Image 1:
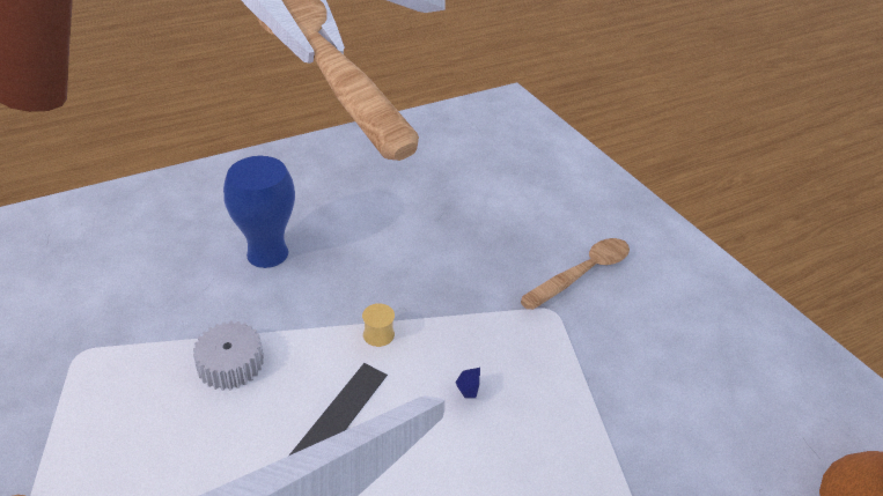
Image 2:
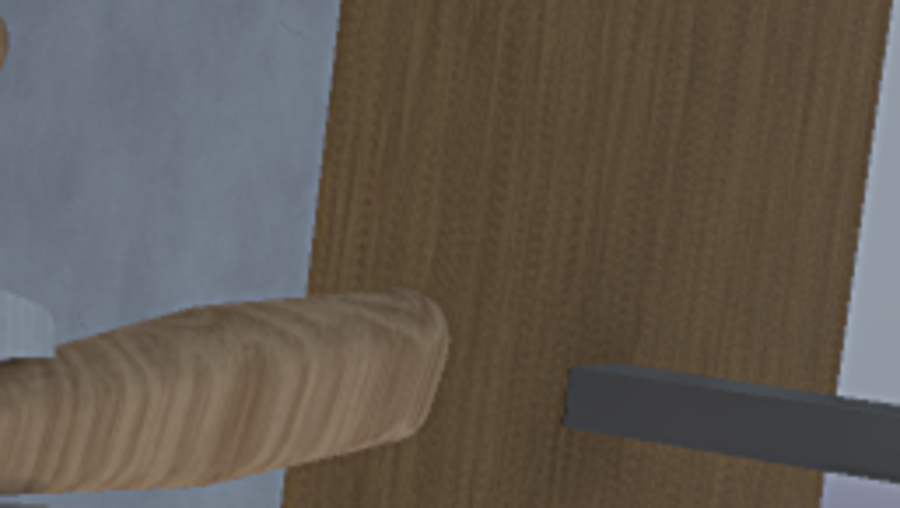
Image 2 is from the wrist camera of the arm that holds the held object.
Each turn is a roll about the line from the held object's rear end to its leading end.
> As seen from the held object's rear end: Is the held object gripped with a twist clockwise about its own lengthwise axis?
yes
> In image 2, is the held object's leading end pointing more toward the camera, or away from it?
away
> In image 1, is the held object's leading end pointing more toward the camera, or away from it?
toward
